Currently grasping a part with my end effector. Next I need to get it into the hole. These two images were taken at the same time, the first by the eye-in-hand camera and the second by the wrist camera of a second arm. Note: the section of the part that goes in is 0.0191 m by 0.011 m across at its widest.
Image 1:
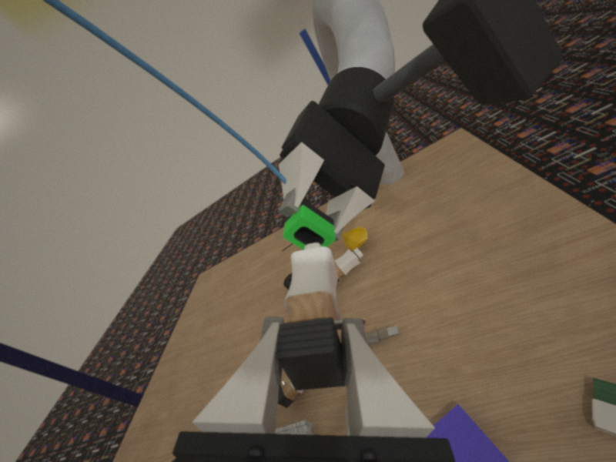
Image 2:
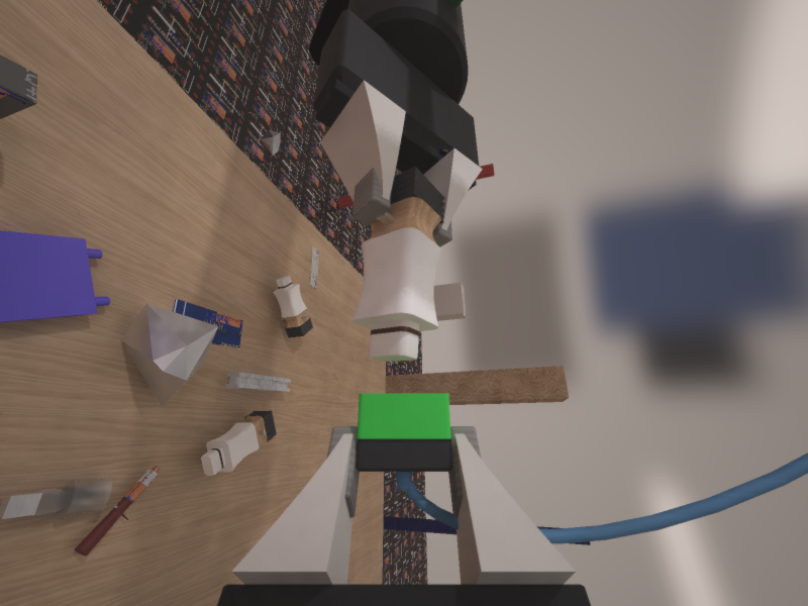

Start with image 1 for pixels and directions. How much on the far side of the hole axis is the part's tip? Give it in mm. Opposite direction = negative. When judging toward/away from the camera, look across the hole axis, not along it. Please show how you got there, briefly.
Image 1: tip at (315, 254), hole at (309, 238)
Image 2: tip at (392, 358), hole at (404, 397)
Let g be the gap along the axis, d the offset away from image 1's camera, and s the offset to the right in image 1
s ≈ 4.3 mm
In image 1 it looks 10.6 mm out along the axis: 0.65 g + 0.76 d - 0.01 s = 10.6
In image 2 it looks 14.4 mm out along the axis: 0.99 g - 0.09 d + 0.07 s = 14.4
Solving: g = 14.4 mm, d = 1.7 mm
So: 1.7
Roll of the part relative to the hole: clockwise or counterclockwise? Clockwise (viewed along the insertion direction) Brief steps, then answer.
Across its tip, its midline runs from (307, 255) to (322, 252)
Matched to the hole, that would run from (310, 258) to (320, 249)
So it's rolled about 36° clockwise
So: clockwise
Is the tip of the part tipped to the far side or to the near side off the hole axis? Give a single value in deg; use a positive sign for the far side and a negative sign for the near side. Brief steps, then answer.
Tip at (315, 254)
50 mm back along its center line: (313, 316)
If it were straight, that would be at (315, 322)
The difference has a component of 5.2 px to the near side
At about 1.12 px/mm, that's 5.2 / 1.12 = 4.6 mm
Its tail end leans asin(4.6 / 50) = 5° that way, so its tip points to the far side
So: 5
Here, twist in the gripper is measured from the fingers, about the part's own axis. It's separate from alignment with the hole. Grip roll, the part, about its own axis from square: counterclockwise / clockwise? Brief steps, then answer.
Across its tip, its midline runs from (307, 255) to (322, 252)
Square in the fingers, that would run from (307, 254) to (323, 254)
So it's rolled about 14° counterclockwise
So: counterclockwise
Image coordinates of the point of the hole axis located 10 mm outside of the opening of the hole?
(308, 247)
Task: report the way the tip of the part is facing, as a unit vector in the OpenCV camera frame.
[0.04, -0.55, 0.84]
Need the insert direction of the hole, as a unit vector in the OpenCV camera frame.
[0.02, -0.62, 0.78]
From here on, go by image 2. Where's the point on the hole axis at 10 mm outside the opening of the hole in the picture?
(404, 370)
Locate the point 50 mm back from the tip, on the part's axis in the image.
(401, 243)
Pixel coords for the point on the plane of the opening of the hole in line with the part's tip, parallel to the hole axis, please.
(391, 396)
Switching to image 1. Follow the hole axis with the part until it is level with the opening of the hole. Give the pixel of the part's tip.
(315, 240)
